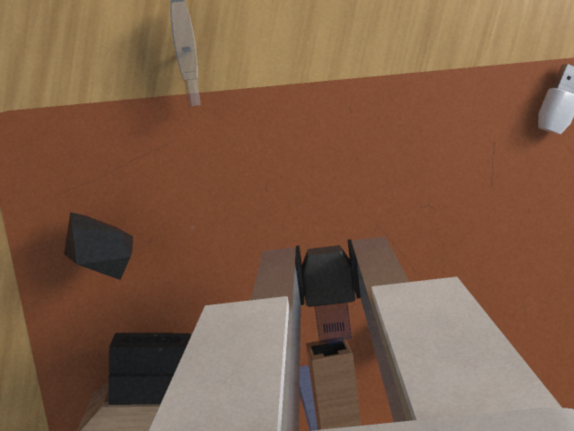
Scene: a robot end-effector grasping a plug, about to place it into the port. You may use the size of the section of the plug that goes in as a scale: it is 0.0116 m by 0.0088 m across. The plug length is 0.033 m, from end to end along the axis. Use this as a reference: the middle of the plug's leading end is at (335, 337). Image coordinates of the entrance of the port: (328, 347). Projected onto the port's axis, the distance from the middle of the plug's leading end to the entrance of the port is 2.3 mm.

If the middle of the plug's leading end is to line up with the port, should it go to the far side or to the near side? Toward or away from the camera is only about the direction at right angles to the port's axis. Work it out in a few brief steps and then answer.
Tip at (335, 337), port at (328, 347)
Gap along the axis ≈ 2.3 mm
Pushed straight in, it lands at (335, 342)
Its miss has a component of 4.2 px to the far side
Scale that way ≈ 1.33 px/mm
Offset = 4.2 / 1.33 = 3.2 mm
So: near side
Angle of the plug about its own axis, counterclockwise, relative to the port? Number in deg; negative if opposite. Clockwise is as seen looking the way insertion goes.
-9
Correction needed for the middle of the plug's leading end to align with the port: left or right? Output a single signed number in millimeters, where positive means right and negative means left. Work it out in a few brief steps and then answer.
Tip at (335, 337), port at (328, 347)
Gap along the axis ≈ 2.3 mm
Pushed straight in, it lands at (335, 342)
Its miss has a component of 7.8 px right
Scale that way ≈ 2.77 px/mm
Offset = 7.8 / 2.77 = 2.8 mm
So: -2.8
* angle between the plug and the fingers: 90°
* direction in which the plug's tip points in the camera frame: [0.13, 0.97, 0.22]
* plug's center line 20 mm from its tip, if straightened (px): (328, 285)
